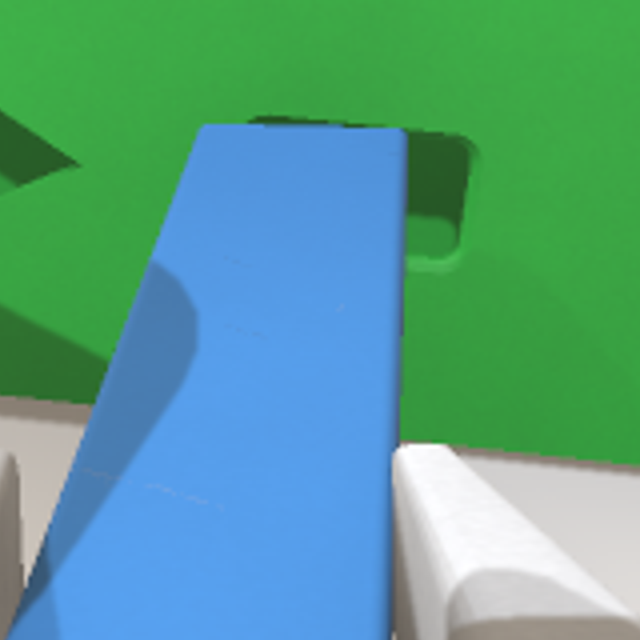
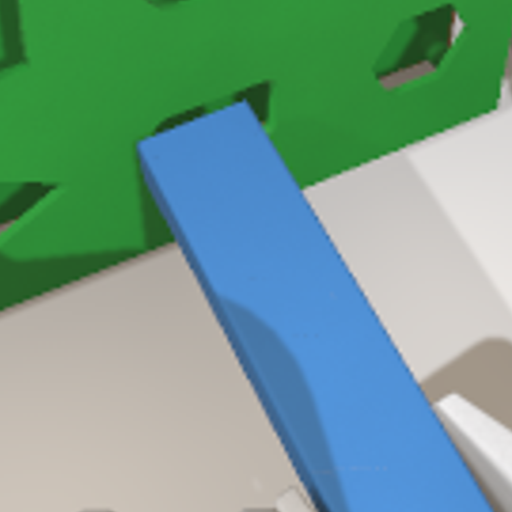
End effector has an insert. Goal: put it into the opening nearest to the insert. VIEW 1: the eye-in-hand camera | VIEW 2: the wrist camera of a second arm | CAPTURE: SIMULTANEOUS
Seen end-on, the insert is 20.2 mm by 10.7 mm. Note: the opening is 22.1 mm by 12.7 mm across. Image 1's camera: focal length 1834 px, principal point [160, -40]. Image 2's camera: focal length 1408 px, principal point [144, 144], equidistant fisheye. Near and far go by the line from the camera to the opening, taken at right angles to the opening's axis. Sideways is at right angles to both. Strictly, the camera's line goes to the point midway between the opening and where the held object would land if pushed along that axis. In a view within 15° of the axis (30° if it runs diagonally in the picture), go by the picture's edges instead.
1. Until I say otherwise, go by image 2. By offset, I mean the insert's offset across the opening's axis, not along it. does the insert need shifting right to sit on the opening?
yes

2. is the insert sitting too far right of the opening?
no

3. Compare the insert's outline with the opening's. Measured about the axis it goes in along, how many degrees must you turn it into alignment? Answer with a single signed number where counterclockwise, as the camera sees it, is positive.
-6 degrees

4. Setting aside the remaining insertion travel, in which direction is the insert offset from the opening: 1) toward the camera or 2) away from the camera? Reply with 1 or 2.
1

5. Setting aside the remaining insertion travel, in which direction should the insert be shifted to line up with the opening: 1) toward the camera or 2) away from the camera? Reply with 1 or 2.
2

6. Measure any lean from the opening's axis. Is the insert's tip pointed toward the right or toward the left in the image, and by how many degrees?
Toward the right, 4°

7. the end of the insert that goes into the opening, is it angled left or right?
right
